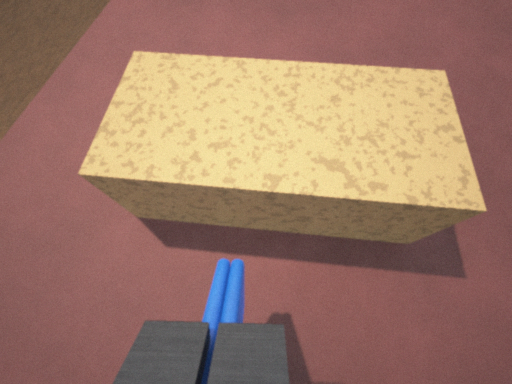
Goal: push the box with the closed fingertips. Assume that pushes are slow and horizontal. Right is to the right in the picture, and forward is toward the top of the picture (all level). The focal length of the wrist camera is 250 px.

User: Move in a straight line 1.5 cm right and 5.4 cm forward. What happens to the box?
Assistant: It slides along with almost no turn.

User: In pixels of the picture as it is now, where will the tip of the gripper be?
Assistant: [269, 157]

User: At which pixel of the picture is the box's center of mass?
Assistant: [275, 150]
